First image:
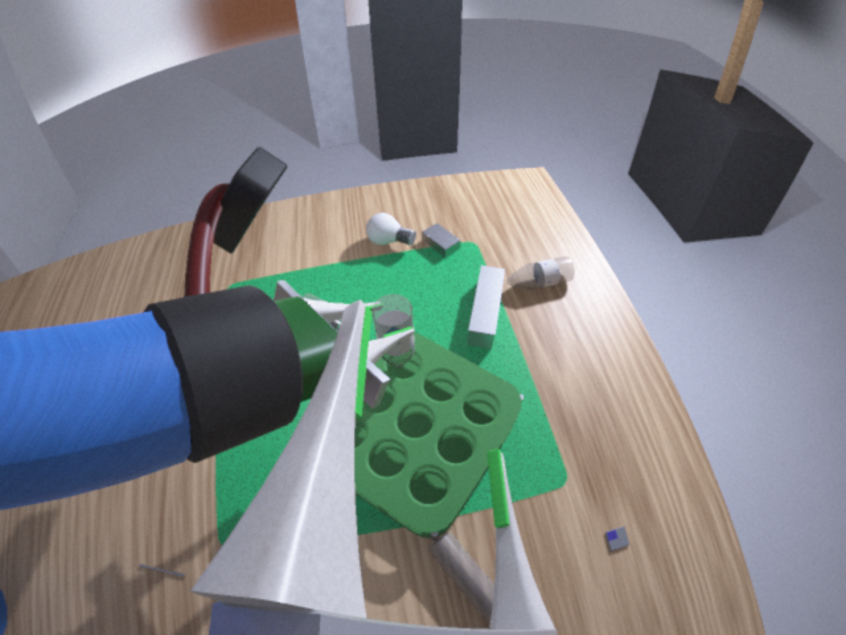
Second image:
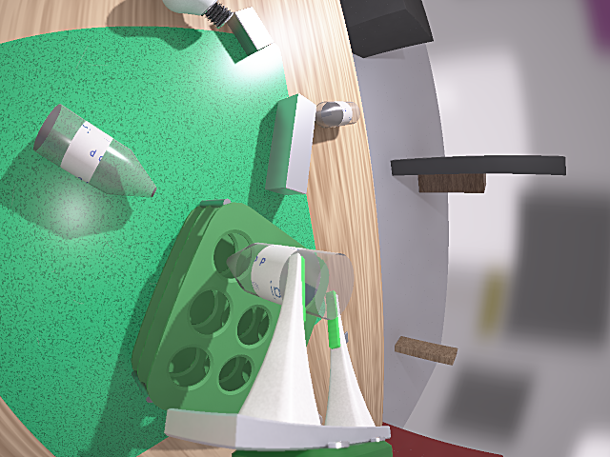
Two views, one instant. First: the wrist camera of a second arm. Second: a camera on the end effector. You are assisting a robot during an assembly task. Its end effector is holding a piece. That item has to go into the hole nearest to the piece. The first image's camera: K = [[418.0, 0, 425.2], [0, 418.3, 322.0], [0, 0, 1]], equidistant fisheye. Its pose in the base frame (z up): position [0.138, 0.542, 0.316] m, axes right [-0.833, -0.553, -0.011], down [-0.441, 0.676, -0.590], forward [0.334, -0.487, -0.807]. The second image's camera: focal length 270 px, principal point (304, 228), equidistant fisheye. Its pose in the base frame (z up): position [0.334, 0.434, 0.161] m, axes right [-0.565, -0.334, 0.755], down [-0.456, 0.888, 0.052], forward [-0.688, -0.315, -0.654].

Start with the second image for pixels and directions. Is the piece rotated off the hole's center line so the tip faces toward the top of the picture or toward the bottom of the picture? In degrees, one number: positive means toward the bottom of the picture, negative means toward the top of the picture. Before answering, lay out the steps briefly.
Tip at (231, 261)
50 mm back along its center line: (296, 278)
If it were straight, that would be at (296, 278)
The difference has a component of 0.0 px toward the bottom of the picture
At about 2.33 px/mm, that's 0.0 / 2.33 = 0.0 mm
Its tail end leans asin(0.0 / 50) = 0° that way
Answer: 0

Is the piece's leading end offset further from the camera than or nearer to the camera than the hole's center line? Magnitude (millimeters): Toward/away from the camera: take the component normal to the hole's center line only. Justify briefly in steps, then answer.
The second image: tip at (231, 261), hole at (234, 256)
The first image: tip at (399, 365), hole at (403, 363)
Let g be the gap along the axis, d the offset away from the second image's camera, and s the offset downward in the second image
s ≈ 3.4 mm
In the second image it looks -1.1 mm out along the axis: 0.58 g + 0.82 d - 0.02 s = -1.1
In the first image it looks -1.1 mm out along the axis: 0.51 g - 0.42 d - 0.75 s = -1.1
Solving: g = 1.1 mm, d = -2.1 mm
Answer: nearer, 2.1 mm

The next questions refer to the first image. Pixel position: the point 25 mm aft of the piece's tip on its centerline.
(396, 347)

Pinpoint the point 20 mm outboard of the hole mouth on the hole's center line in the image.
(401, 349)

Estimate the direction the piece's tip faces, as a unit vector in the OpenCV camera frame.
[0.01, 0.59, 0.81]

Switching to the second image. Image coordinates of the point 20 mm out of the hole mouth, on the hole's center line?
(256, 261)

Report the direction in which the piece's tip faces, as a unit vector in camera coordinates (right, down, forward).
[-0.75, -0.05, 0.65]

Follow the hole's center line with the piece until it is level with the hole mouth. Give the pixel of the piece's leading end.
(230, 261)

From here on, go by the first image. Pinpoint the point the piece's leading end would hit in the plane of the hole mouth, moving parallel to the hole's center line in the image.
(399, 365)
